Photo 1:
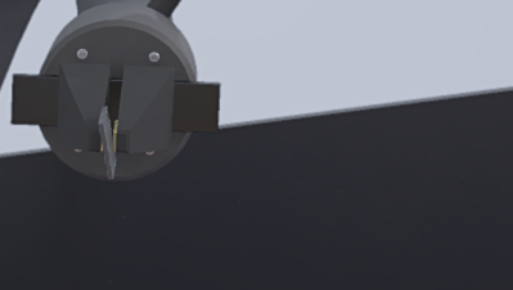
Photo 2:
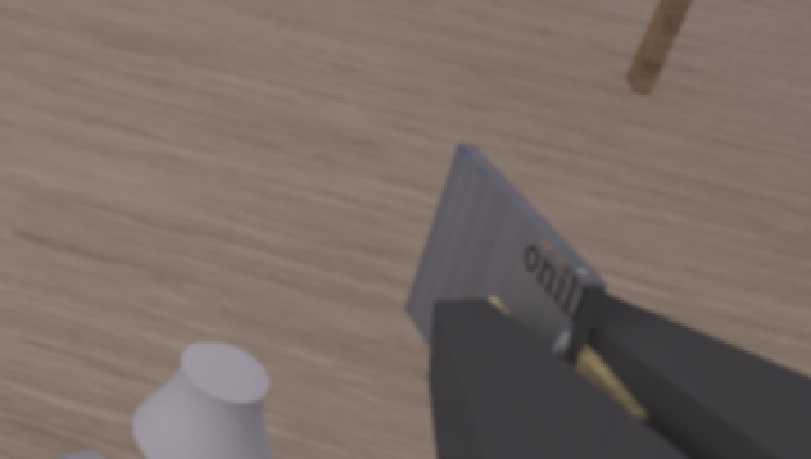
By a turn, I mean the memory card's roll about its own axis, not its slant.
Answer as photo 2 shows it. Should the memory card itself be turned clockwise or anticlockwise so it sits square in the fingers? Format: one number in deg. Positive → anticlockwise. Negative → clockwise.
12.2
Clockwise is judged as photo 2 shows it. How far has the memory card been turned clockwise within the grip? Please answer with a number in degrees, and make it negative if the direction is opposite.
12.2
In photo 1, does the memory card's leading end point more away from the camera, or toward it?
toward
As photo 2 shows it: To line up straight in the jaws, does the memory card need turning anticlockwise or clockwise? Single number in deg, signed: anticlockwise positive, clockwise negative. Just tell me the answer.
12.2
